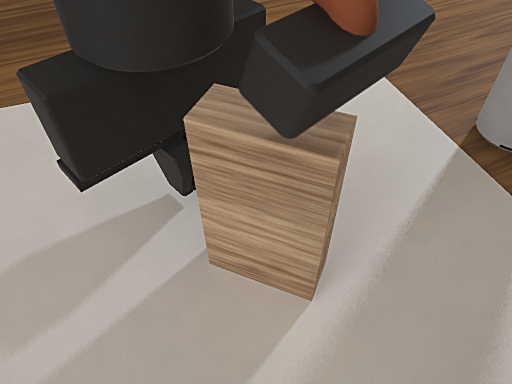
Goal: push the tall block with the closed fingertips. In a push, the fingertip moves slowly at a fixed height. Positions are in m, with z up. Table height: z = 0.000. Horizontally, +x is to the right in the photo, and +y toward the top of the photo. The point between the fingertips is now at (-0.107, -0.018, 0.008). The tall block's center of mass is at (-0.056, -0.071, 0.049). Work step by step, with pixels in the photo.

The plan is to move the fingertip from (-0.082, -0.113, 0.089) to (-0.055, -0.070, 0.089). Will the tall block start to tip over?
Center of mass: (268, 204)
Path: (190, 224) to (272, 136)
The push is 0.089 m up, and the edge of the base is 0.014 m past the center of mass.
Tipping takes table friction over about 0.2, and most tables have more.
Answer: Yes.
